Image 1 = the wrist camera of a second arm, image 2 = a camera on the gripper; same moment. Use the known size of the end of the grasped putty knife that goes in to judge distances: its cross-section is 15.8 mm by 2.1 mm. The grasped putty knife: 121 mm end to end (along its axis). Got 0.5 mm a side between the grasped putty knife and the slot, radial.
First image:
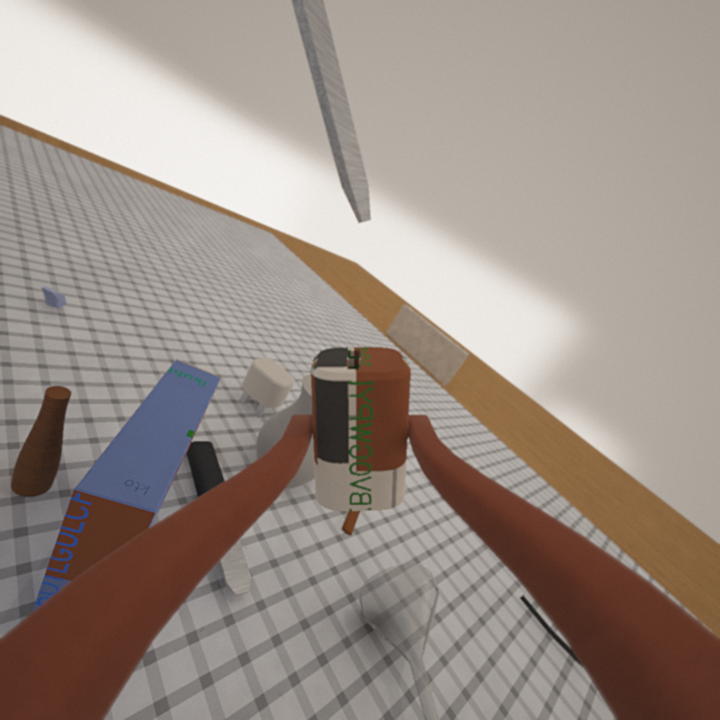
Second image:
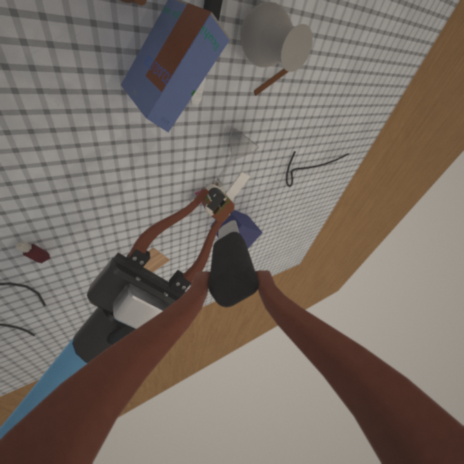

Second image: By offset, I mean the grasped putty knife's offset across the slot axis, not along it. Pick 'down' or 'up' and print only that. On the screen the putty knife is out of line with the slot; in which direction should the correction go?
up

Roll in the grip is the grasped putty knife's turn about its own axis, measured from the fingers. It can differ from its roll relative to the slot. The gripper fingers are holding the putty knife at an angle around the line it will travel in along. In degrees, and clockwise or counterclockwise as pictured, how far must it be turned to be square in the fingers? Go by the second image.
30 degrees, clockwise

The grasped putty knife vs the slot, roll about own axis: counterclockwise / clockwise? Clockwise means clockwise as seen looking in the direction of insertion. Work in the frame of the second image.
Clockwise

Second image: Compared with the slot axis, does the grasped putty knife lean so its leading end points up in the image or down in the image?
Down

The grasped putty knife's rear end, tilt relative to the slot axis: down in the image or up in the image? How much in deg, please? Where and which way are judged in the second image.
Up, 10°

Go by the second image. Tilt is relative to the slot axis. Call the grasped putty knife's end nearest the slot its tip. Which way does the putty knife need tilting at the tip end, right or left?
Left

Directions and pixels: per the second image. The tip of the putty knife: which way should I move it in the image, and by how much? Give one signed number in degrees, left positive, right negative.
12°

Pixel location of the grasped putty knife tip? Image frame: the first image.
x=365, y=222

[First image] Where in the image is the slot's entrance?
x=354, y=358

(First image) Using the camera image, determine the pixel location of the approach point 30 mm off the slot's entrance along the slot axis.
x=353, y=243

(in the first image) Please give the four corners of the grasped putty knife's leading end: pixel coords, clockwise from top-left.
x=358, y=223, x=362, y=222, x=371, y=220, x=367, y=221

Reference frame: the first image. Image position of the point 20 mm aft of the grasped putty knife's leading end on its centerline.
x=341, y=129

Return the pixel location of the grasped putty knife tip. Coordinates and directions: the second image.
x=227, y=224

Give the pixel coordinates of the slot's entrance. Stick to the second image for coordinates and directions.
x=219, y=207

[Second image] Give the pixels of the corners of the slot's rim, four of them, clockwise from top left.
x=223, y=199, x=225, y=201, x=214, y=214, x=212, y=212

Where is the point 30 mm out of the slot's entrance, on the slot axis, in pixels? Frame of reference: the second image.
x=225, y=217

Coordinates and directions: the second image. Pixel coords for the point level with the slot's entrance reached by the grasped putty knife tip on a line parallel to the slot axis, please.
x=219, y=210

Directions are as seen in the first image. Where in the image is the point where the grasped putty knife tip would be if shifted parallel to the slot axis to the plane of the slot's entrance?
x=364, y=361
